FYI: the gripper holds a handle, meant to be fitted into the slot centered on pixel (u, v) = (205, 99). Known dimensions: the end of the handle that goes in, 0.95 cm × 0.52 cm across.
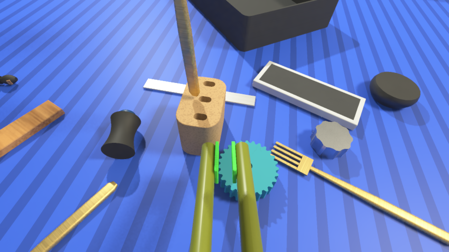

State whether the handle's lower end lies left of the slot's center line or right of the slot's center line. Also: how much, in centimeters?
Left, 0.83 cm
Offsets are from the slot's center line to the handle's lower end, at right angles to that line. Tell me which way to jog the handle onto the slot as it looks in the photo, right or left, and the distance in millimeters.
Right, 8.3 millimeters
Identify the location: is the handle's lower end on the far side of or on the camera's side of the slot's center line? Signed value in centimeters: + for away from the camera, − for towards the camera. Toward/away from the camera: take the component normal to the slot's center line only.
0.22
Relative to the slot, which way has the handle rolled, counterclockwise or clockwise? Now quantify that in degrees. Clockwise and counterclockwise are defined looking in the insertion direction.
Unclear from this view: probably between 21.0 degrees clockwise and 9.0 degrees counterclockwise. I'd look again from closer, or from another side.
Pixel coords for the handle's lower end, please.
(195, 94)
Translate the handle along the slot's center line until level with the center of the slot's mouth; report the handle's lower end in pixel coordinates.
(195, 97)
